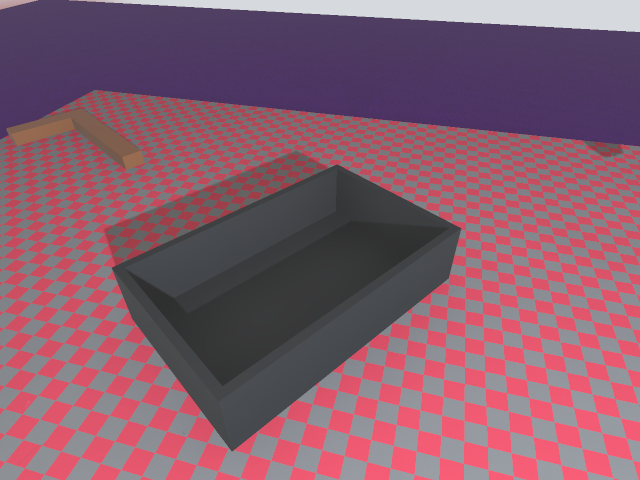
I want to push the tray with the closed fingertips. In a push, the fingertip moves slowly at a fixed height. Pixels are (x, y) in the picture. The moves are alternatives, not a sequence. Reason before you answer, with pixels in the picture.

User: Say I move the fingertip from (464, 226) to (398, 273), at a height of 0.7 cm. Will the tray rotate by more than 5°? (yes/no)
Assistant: Center of mass: (297, 281)
Looking along the push, its line passes 2.7 cm left of the center of mass.
Pushing on the left turns it clockwise.
Answer: yes

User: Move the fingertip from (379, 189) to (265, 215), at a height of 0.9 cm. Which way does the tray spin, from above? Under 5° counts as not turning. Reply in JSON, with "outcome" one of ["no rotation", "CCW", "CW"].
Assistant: Center of mass: (297, 281)
Looking along the push, its line passes 6.4 cm right of the center of mass.
Pushing on the right turns it counterclockwise.
Answer: {"outcome": "CCW"}

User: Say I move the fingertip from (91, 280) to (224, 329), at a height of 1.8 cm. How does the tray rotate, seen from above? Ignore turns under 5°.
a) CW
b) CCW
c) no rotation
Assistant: Center of mass: (297, 281)
Looking along the push, its line passes 4.4 cm right of the center of mass.
Pushing on the right turns it counterclockwise.
Answer: b
